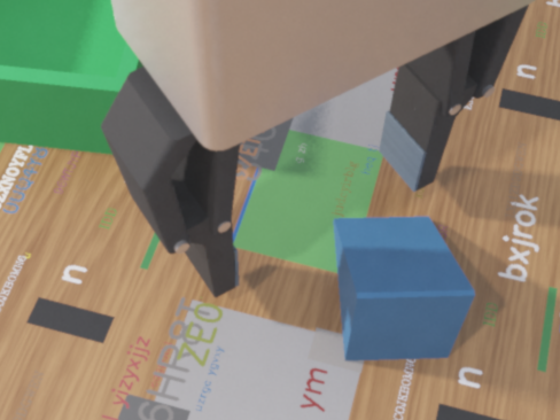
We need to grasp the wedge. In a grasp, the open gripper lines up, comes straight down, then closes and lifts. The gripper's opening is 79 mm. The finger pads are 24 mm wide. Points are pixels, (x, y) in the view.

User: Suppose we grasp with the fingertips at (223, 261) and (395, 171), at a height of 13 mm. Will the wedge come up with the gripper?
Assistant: No.
